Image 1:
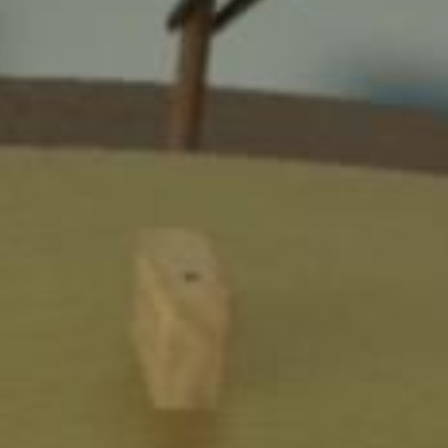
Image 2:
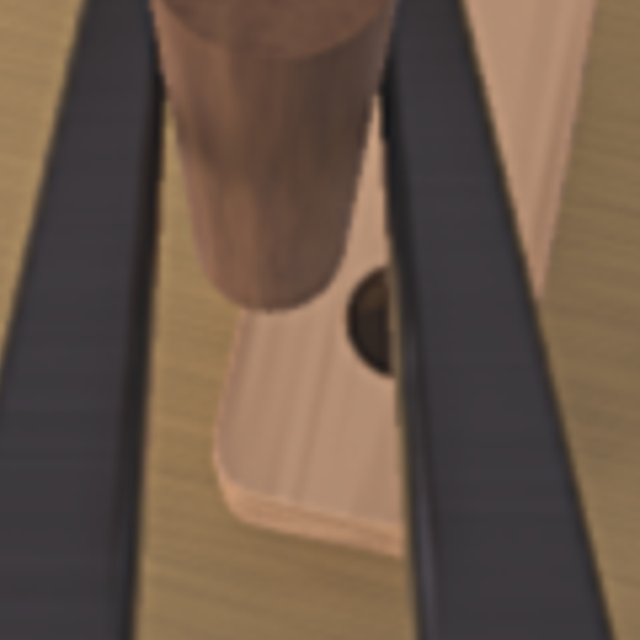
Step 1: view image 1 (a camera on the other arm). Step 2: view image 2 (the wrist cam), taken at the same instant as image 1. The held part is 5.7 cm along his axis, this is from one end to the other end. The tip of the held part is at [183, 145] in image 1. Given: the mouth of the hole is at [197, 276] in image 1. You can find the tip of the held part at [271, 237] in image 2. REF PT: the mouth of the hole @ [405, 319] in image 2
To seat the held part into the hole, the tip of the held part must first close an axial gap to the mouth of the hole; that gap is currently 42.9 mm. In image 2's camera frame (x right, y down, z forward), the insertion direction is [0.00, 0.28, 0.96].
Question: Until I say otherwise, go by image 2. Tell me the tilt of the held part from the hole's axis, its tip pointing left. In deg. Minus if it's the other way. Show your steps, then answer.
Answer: Tip at [271, 237]
30 mm back along its center line: [272, 117]
If it were straight, that would be at [272, 117]
The difference has a component of 0.0 px right
At about 22.41 px/mm, that's 0.0 / 22.41 = 0.0 mm
Its top leans asin(0.0 / 30) = 0° that way
Answer: 0
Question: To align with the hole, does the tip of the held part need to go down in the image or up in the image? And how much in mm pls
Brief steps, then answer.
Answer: Tip at [271, 237], hole at [405, 319]
Gap along the axis ≈ 42.9 mm
Pushed straight in, it lands at [270, 337]
Its miss has a component of 17.8 px down in the image
Scale that way ≈ 13.15 px/mm
Offset = 17.8 / 13.15 = 1.4 mm
Answer: up, 1.4 mm
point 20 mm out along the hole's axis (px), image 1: [204, 216]
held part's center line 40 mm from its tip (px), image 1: [199, 12]
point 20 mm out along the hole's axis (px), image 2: [422, 277]
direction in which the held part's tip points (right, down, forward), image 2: [0.00, 0.28, 0.96]
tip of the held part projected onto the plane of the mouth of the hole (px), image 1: [168, 280]
